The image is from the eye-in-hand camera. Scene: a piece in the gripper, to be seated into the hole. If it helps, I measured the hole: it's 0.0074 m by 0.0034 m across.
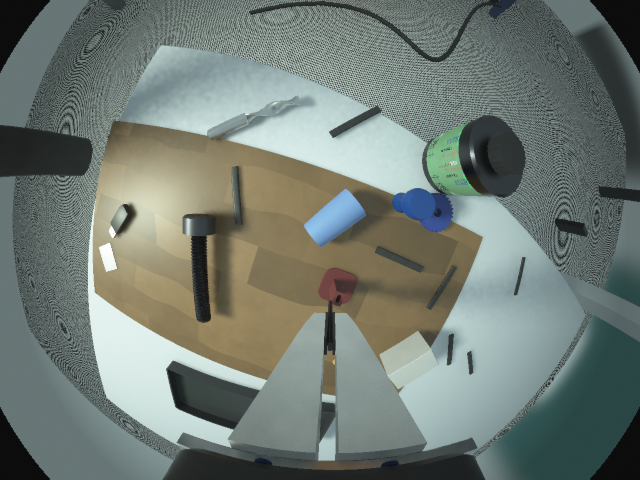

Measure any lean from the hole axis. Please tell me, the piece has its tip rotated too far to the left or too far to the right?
Too far to the right.
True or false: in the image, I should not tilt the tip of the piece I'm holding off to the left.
False
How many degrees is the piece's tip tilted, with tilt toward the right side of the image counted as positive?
4°
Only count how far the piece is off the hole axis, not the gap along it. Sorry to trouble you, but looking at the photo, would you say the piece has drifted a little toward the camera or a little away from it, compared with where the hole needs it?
away
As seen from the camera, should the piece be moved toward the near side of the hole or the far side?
near
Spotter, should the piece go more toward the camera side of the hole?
Yes
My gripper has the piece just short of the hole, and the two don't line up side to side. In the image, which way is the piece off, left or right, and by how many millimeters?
Left, 7 mm
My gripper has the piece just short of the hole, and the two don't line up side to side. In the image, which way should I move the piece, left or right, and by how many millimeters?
Right, 7 mm
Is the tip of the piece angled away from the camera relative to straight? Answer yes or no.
no
